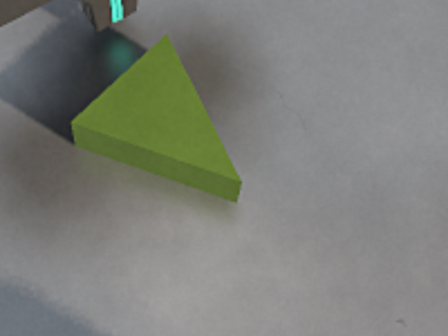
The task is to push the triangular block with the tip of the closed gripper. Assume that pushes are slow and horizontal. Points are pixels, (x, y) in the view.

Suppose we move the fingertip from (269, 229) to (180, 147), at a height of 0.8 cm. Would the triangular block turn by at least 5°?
No
